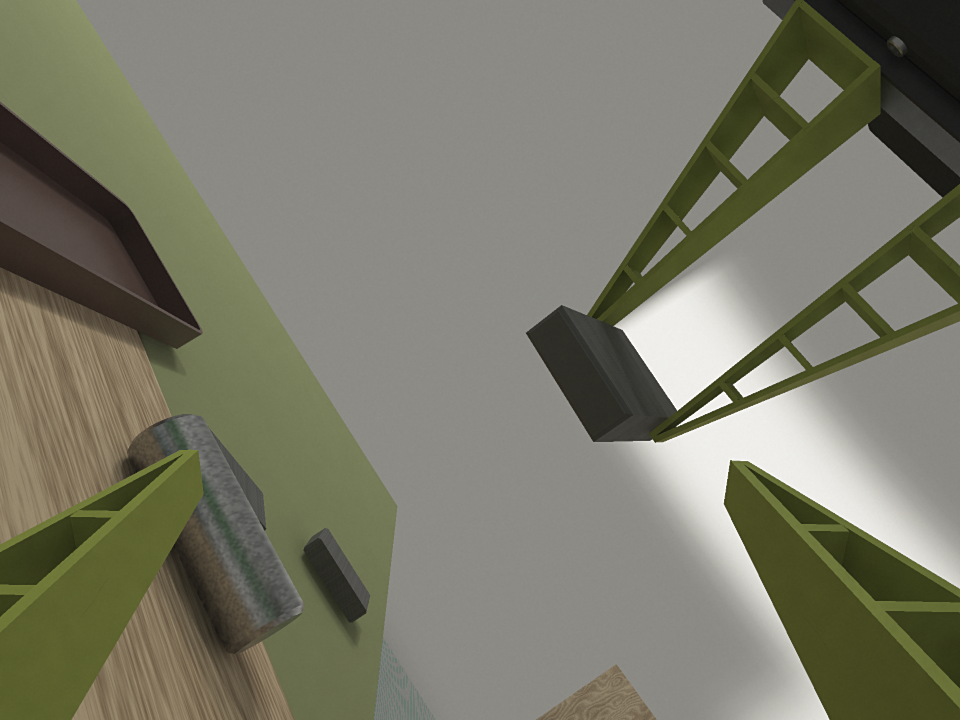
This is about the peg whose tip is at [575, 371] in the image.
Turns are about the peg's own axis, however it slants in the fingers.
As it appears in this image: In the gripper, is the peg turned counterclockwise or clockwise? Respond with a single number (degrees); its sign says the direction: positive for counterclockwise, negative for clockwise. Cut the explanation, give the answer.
-4
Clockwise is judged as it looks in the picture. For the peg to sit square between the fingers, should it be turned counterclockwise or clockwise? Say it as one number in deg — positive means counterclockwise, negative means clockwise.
4
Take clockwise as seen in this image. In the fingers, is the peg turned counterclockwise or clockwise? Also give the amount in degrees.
Clockwise, 4 deg
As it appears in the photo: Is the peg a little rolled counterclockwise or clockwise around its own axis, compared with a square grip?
Clockwise
